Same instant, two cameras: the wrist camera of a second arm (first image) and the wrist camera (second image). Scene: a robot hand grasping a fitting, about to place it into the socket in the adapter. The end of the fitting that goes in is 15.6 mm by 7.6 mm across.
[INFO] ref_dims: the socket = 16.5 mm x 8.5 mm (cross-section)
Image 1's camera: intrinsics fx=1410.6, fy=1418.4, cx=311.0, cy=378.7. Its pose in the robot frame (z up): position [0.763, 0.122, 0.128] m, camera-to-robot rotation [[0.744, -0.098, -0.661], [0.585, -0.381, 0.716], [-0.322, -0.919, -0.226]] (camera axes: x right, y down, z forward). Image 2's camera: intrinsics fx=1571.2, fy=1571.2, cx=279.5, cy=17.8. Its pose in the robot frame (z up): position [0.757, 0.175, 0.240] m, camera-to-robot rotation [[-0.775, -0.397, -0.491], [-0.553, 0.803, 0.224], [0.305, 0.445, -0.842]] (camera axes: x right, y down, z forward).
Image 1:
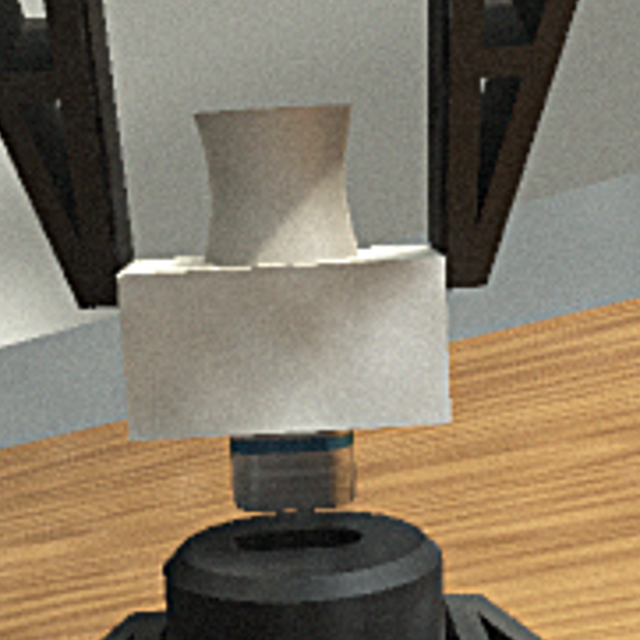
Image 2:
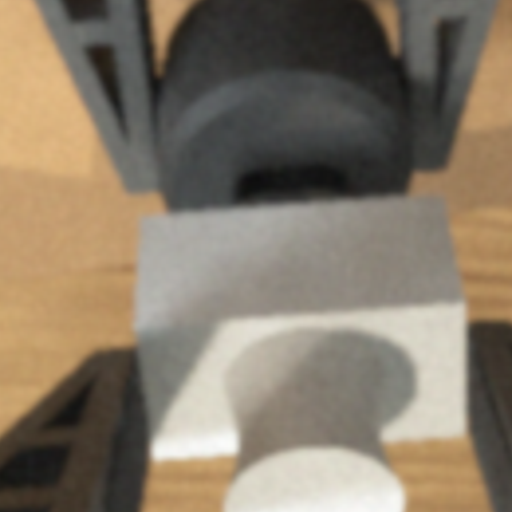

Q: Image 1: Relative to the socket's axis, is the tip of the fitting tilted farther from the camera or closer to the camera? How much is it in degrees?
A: 0°
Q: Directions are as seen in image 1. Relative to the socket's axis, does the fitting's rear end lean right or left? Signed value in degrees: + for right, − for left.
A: 0
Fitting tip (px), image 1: x=295, y=503
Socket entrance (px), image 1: x=297, y=539
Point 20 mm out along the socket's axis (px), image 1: x=288, y=384
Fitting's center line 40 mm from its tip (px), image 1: x=277, y=184
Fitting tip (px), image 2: x=293, y=213
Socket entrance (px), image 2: x=291, y=190
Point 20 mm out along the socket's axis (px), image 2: x=298, y=292
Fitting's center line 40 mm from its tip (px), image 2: x=309, y=442
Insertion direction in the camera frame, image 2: [-0.04, -0.55, 0.83]
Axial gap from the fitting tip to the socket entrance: 4.7 mm
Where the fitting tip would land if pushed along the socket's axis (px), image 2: x=291, y=190
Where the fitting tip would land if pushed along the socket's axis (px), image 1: x=297, y=539
